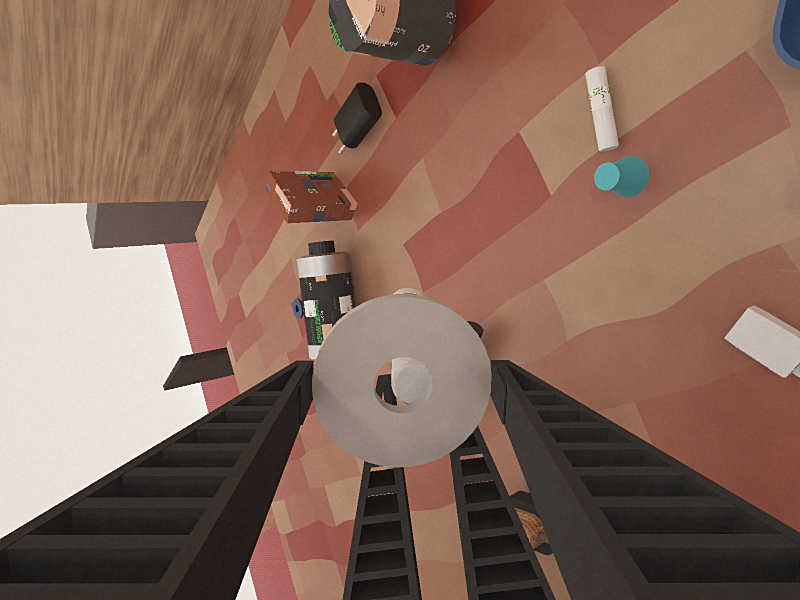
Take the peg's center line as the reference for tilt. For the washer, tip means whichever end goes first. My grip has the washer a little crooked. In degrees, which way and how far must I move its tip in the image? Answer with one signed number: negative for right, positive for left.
-4.2°
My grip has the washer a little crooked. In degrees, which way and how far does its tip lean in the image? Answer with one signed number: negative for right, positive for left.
4.2°
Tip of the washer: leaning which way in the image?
Left
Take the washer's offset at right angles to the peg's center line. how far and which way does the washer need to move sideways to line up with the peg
4 mm right
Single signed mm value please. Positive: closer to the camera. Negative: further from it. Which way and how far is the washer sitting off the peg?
4
